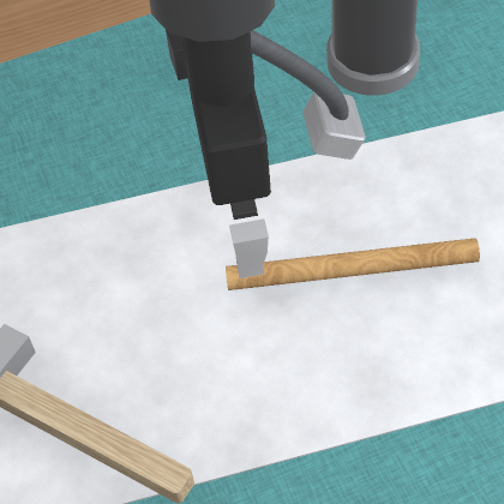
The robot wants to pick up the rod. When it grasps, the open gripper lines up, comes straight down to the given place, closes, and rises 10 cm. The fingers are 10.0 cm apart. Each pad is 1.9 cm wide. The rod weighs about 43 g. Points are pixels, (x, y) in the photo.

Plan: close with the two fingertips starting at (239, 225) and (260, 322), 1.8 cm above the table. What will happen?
It slips out of the fingers as they lift.
